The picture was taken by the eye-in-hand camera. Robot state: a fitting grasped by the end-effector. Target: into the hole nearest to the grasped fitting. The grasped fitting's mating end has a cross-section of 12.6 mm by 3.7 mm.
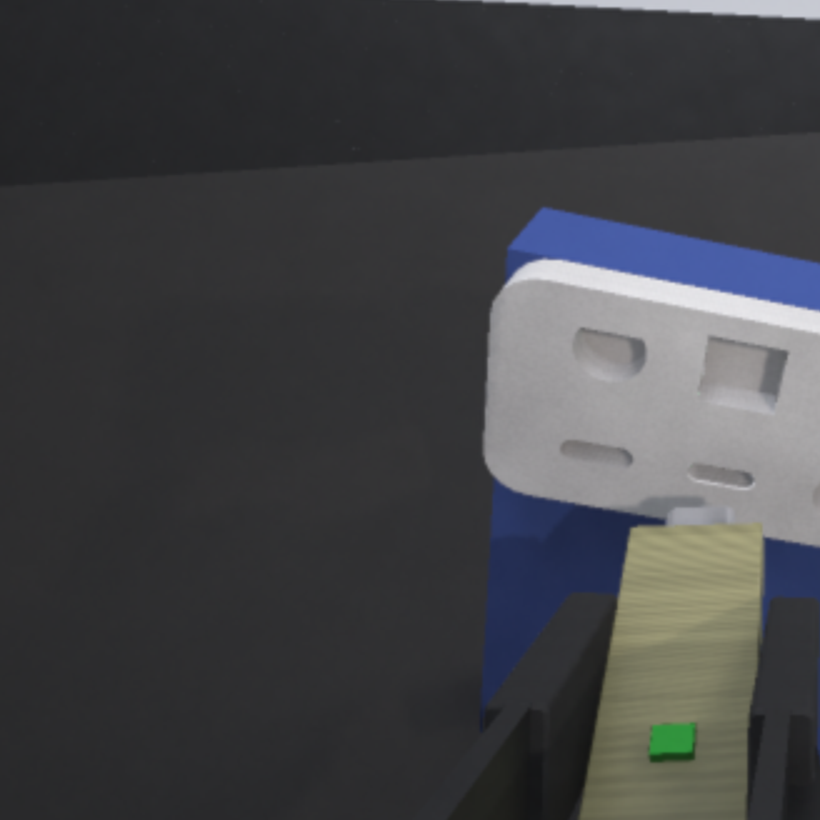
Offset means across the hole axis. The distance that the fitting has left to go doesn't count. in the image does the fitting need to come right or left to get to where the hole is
right
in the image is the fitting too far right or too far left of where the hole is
too far left
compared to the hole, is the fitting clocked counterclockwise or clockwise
counterclockwise
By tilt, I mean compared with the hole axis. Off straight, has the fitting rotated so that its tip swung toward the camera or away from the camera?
Toward the camera
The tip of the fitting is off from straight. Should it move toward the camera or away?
away
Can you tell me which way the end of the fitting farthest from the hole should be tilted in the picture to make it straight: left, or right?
Left
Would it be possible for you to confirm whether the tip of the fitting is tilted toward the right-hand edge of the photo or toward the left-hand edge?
It is tilted toward the left-hand edge.
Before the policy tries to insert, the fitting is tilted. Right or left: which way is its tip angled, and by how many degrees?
Left, 6 degrees
